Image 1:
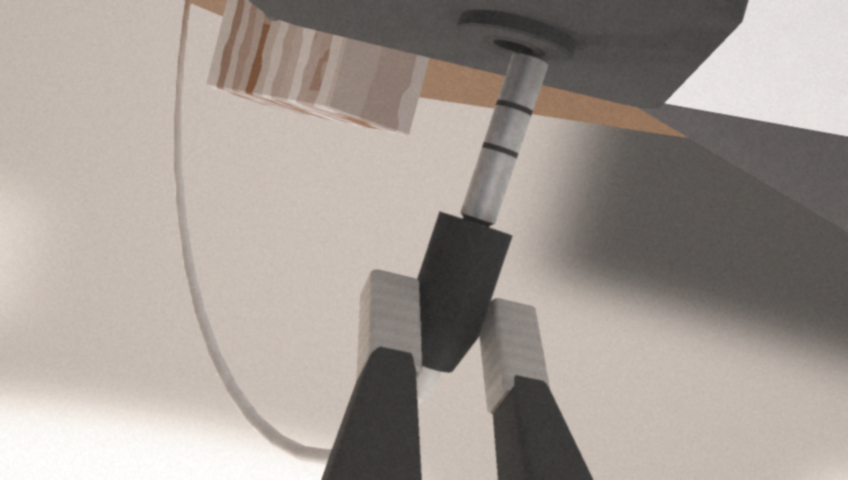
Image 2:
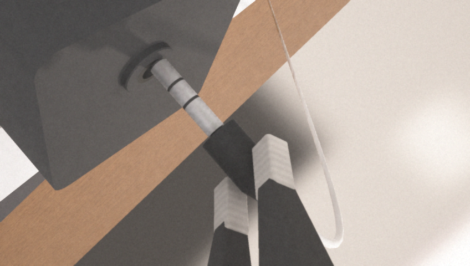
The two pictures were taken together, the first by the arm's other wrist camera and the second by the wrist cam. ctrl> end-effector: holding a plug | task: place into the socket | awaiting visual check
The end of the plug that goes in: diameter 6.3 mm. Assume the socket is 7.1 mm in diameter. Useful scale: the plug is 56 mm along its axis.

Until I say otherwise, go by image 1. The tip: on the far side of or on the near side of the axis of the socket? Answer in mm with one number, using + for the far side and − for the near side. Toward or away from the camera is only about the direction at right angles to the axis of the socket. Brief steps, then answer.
Image 1: tip at (532,54), socket at (513,46)
Image 2: tip at (156,63), socket at (150,71)
Let g be the gap along the axis, d the offset away from image 1's camera, and s the offset to the right in image 1
s ≈ 3.4 mm
In image 1 it looks 0.6 mm out along the axis: 0.98 g + 0.21 d = 0.6
In image 2 it looks 3.1 mm across the axis (right is positive): 0.83 d + 0.56 s = 3.1
Solving: g = 0.3 mm, d = 1.4 mm
So: 1.4

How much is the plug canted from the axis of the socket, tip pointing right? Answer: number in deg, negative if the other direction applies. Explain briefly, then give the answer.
Tip at (532,54)
50 mm back along its center line: (439,333)
If it were straight, that would be at (454,337)
The difference has a component of 15.7 px left
At about 5.79 px/mm, that's 15.7 / 5.79 = 2.7 mm
Its back end leans asin(2.7 / 50) = 3° that way, so its tip points right
So: 3

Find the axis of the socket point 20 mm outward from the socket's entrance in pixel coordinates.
(481,162)

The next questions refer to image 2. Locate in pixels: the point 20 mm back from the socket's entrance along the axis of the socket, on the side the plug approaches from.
(191,114)

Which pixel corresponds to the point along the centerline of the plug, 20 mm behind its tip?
(197,109)

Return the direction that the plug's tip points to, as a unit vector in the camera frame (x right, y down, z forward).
[-0.66, -0.74, 0.09]

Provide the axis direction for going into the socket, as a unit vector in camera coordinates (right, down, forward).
[-0.68, -0.72, 0.13]

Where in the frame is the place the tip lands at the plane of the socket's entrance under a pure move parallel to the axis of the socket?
(156,62)

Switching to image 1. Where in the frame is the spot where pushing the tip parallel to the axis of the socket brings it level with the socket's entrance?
(532,53)

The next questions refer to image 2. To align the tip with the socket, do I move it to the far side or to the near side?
far side
